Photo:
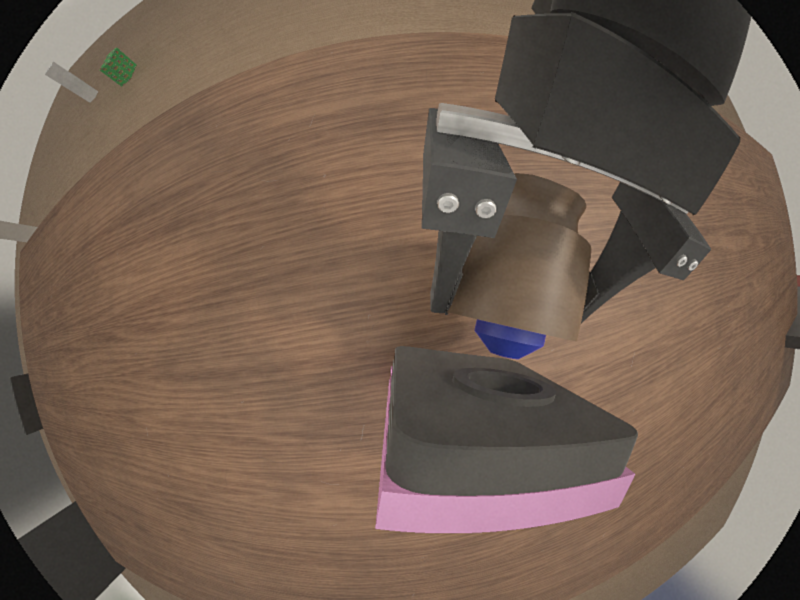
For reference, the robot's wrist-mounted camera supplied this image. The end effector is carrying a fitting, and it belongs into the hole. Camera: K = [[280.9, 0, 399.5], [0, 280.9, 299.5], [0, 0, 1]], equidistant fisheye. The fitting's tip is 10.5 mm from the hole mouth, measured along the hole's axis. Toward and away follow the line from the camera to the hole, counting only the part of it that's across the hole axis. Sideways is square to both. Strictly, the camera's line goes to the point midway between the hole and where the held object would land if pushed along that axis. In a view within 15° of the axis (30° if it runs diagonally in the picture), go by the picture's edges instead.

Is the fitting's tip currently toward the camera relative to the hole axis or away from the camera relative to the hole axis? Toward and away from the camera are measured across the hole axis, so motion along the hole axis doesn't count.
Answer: away
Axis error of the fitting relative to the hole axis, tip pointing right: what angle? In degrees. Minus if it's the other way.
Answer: -4
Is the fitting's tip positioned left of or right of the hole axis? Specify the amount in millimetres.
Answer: left, 2.5 mm
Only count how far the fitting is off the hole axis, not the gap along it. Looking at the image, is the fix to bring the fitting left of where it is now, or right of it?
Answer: The fix is to bring it right.
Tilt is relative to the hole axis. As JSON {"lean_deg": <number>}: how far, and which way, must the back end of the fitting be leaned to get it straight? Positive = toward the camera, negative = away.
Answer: {"lean_deg": 3}
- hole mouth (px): x=505, y=381
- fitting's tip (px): x=504, y=355
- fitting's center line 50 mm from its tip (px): x=527, y=242
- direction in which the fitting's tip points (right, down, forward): [-0.22, 0.98, 0.00]
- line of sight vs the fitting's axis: 84°
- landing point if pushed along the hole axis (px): x=499, y=378
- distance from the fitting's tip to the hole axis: 3.9 mm
